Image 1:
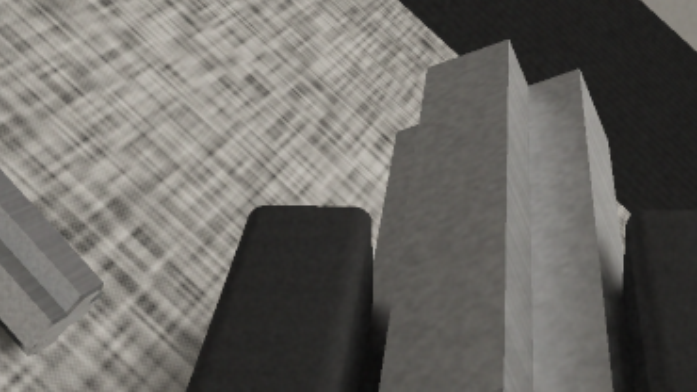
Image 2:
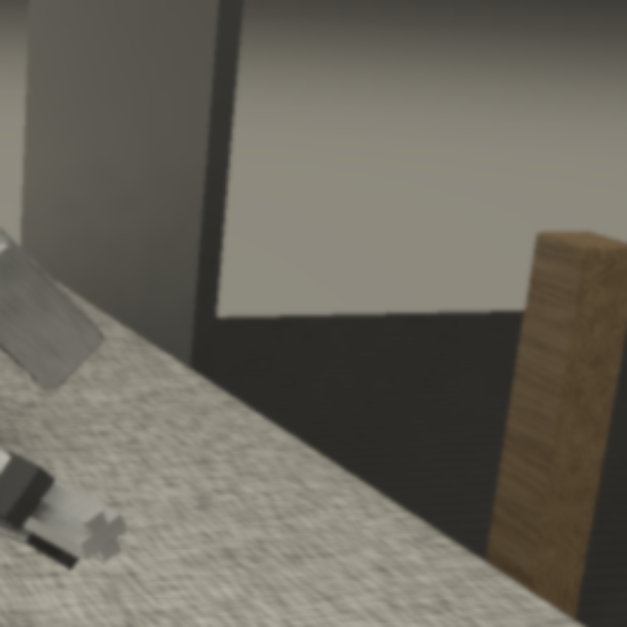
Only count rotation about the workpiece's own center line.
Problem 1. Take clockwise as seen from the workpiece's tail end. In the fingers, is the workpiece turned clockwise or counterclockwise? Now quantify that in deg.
22 deg counterclockwise
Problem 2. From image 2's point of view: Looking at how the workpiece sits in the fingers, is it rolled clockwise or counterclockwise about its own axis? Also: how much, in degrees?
22 deg clockwise
